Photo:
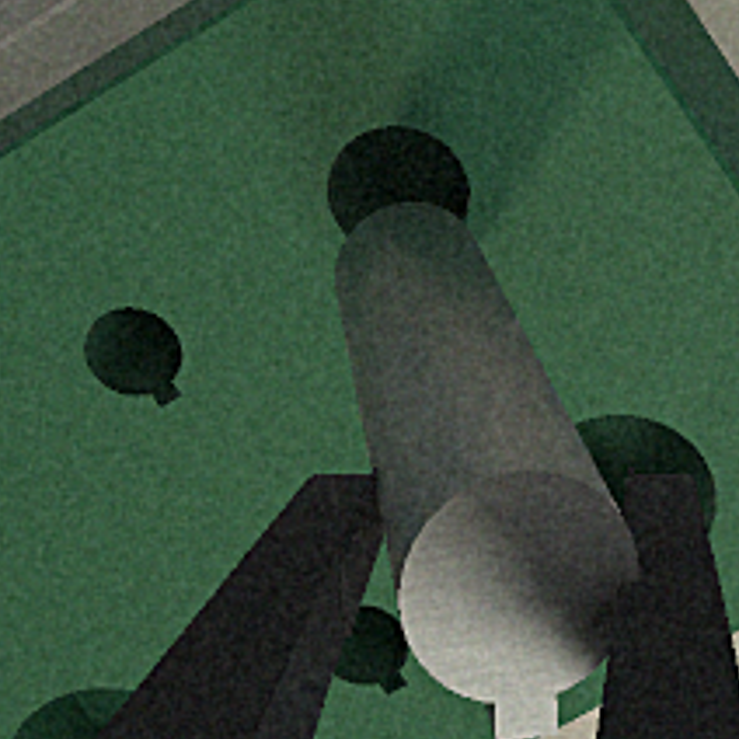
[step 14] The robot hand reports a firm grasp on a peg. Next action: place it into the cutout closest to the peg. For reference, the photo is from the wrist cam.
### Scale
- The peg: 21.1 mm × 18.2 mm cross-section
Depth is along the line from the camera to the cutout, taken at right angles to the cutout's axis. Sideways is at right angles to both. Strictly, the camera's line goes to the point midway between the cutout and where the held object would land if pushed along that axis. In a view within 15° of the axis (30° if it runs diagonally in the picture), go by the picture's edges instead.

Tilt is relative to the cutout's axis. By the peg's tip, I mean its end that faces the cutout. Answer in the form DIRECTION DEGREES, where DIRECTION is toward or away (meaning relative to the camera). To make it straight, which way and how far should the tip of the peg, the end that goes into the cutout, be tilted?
toward 16
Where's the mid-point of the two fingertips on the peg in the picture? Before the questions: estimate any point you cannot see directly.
[505, 502]
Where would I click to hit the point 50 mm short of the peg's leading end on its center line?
[454, 401]
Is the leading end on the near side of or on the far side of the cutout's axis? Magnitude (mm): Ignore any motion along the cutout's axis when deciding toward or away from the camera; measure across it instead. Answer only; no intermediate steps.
Far side, 4 mm
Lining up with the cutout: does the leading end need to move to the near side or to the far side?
Near side
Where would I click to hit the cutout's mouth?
[398, 193]
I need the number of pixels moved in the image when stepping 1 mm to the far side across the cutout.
7.1
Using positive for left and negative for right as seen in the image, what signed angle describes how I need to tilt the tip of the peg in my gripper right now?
-10°
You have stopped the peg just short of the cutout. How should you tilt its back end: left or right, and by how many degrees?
Left, 10°
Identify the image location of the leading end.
[409, 274]
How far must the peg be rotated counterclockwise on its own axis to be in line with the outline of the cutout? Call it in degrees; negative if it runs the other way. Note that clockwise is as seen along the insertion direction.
+32
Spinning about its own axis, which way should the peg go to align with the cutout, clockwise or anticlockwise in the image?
It should go anticlockwise.
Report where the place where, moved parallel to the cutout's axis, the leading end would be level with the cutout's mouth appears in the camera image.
[426, 234]
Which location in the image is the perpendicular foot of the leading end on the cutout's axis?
[380, 231]
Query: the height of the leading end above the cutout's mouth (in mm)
12 mm
